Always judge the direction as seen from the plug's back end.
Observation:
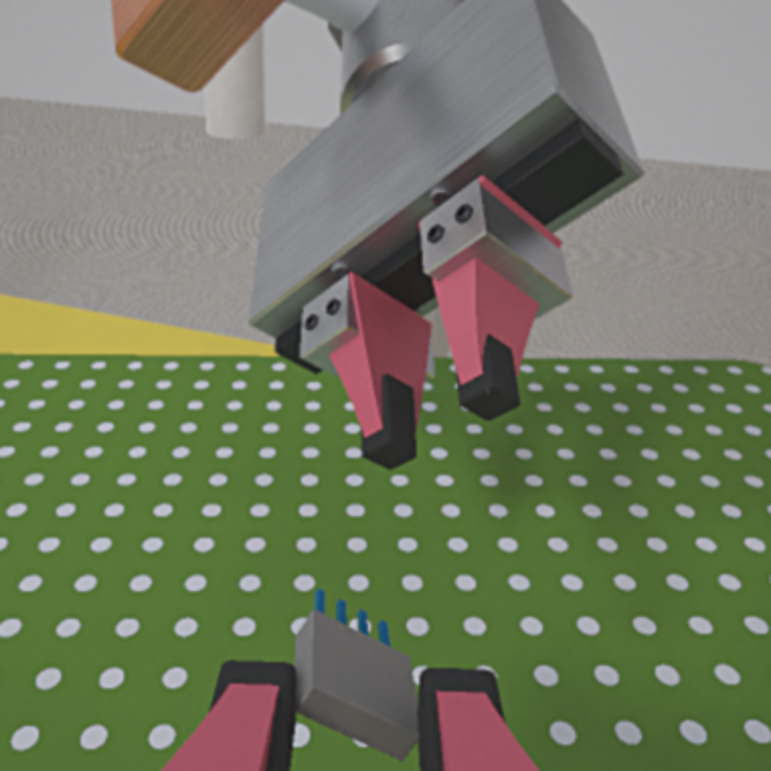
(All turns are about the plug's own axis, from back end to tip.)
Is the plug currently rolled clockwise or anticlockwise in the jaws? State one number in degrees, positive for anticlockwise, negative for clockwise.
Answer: -30
